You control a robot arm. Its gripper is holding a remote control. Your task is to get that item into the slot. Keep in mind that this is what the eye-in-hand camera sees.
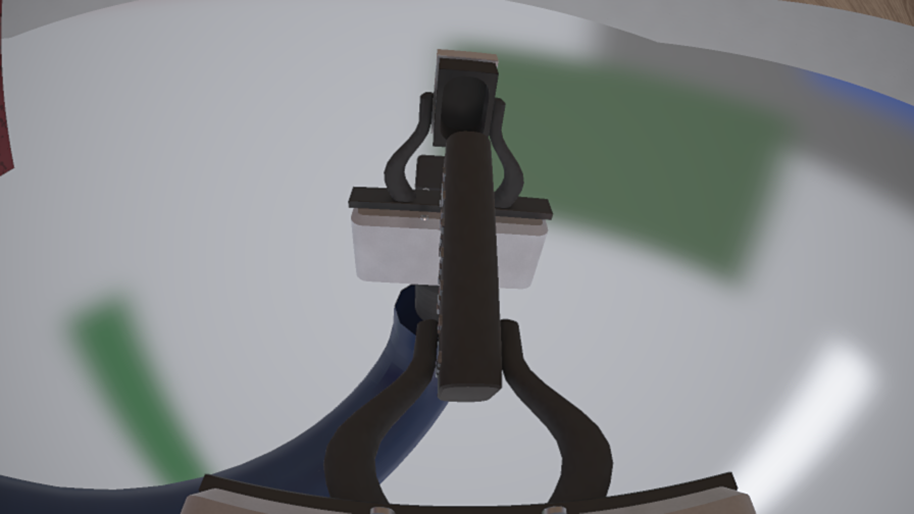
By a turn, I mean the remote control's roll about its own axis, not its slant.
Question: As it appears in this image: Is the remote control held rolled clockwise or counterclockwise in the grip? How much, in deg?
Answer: Clockwise, 7 deg
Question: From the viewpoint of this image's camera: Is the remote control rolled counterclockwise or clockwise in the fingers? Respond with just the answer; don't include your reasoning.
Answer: Clockwise
